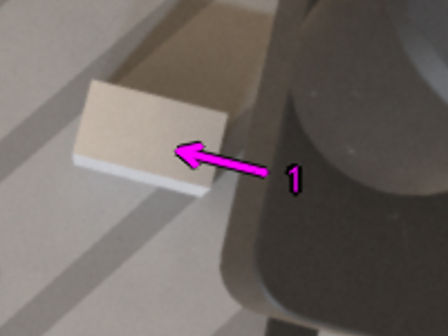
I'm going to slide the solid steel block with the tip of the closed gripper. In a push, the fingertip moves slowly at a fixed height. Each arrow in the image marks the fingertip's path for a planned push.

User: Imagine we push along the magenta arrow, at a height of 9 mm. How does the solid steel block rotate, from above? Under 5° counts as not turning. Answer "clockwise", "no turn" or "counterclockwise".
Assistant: no turn

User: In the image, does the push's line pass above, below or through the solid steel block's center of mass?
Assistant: Through it

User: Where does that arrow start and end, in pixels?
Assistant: From (264, 172) to (180, 151)
